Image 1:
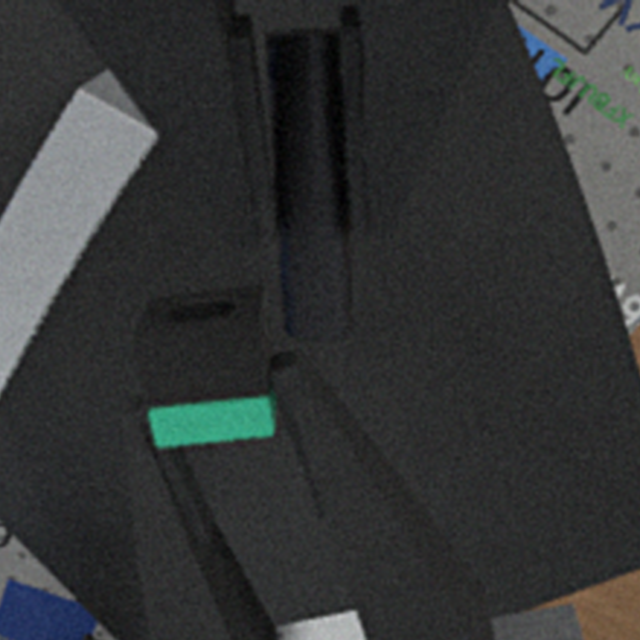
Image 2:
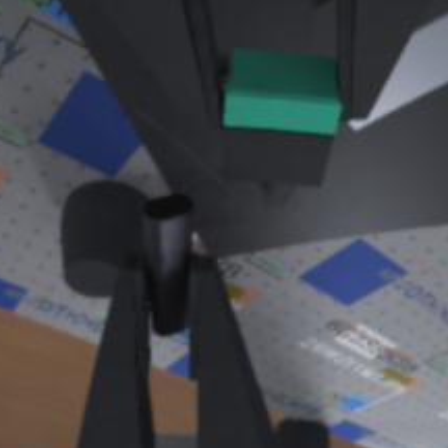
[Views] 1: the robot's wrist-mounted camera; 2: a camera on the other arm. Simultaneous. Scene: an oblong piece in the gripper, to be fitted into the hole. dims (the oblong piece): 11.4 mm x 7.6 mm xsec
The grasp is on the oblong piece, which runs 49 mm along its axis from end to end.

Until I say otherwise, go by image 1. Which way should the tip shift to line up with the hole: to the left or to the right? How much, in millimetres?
Left, 19.3 mm
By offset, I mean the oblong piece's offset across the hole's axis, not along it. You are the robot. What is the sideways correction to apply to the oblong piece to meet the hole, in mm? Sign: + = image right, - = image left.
-19.3 mm
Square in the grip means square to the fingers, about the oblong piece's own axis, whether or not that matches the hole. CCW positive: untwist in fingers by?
+22.2°
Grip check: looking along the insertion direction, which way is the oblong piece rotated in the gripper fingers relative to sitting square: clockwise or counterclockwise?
Clockwise
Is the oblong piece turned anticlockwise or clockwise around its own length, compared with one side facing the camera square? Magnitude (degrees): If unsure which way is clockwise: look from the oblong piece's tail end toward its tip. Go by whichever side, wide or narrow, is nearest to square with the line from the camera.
Clockwise, 24.2 degrees
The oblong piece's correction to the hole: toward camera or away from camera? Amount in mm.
Away from camera, 19.6 mm.
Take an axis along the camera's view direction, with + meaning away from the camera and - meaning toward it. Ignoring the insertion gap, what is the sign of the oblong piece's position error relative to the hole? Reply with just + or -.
-
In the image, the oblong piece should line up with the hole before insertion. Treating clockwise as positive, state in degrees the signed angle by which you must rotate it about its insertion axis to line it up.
-22.2°
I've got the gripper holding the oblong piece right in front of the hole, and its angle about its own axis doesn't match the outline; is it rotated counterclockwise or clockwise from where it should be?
It's rotated 22.2° clockwise from where it should be.
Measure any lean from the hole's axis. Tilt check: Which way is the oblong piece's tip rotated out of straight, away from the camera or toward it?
The tip is rotated 2.1° toward the camera.
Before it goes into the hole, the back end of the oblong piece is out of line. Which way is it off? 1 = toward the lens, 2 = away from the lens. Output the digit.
2
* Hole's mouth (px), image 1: [201, 309]
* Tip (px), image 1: [318, 332]
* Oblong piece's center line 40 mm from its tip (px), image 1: [306, 90]
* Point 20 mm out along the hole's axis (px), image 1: [184, 208]
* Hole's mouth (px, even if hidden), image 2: [271, 156]
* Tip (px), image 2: [168, 206]
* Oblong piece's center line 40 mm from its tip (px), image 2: [170, 306]
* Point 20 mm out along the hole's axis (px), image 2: [262, 215]
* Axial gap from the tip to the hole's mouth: 1.1 mm
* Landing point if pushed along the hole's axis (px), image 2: [168, 202]
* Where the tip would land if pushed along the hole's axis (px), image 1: [319, 338]
